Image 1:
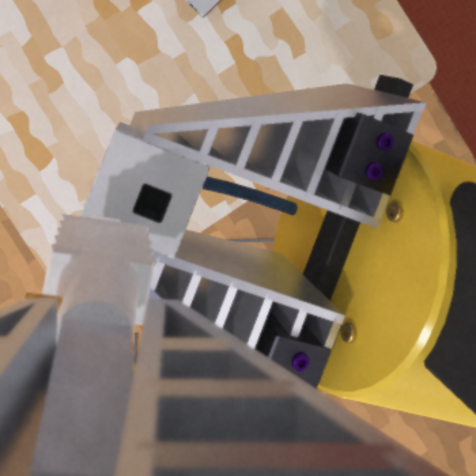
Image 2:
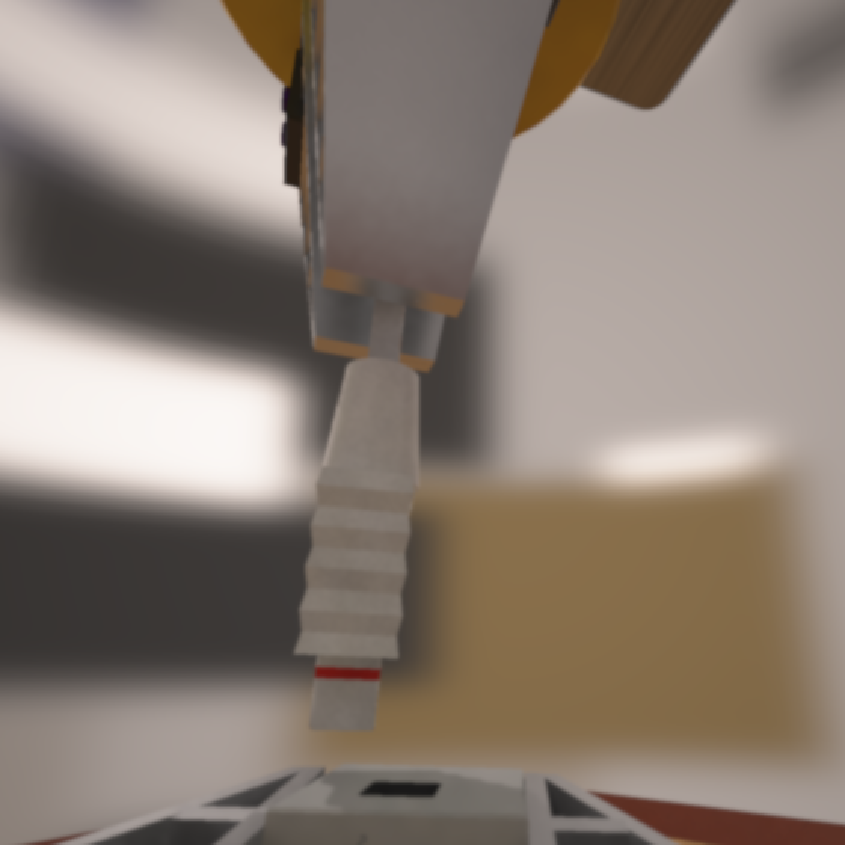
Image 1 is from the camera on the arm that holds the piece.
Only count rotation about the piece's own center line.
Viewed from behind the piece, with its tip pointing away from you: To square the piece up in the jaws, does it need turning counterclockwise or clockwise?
Counterclockwise
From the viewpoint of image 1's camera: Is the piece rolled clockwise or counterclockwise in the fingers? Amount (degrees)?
Clockwise, 10°
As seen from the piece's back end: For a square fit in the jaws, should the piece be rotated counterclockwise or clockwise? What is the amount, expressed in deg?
Counterclockwise, 10°
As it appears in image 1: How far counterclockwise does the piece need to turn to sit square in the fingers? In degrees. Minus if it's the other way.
10
